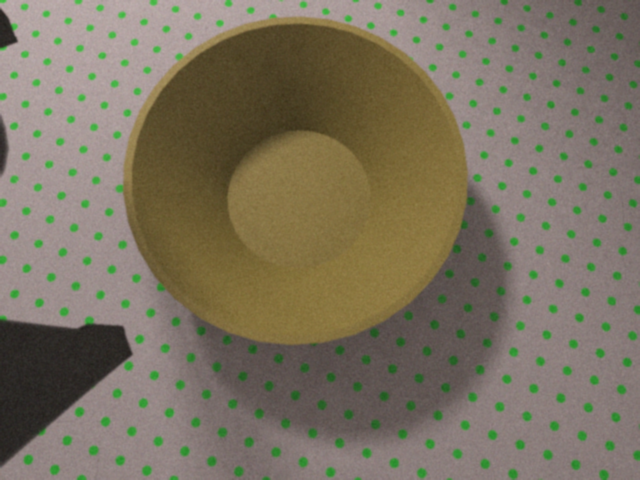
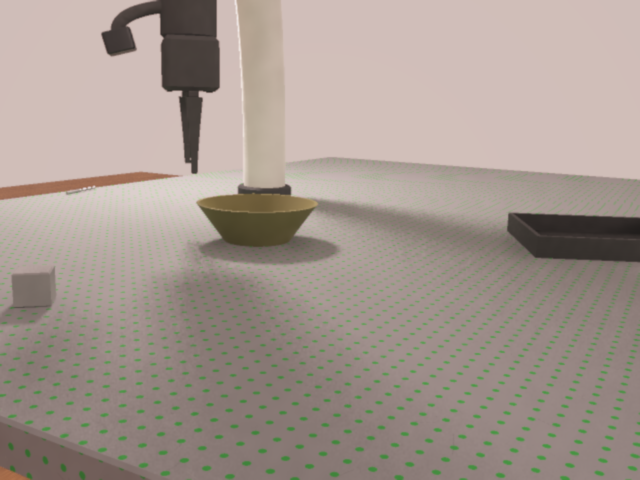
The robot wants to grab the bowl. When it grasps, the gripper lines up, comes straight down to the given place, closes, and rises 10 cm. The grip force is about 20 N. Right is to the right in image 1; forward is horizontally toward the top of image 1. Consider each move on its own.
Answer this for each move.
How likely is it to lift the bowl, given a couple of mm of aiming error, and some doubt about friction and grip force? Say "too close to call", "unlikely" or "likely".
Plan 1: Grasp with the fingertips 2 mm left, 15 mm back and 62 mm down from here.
unlikely
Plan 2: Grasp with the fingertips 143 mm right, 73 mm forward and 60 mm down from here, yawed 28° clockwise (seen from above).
unlikely
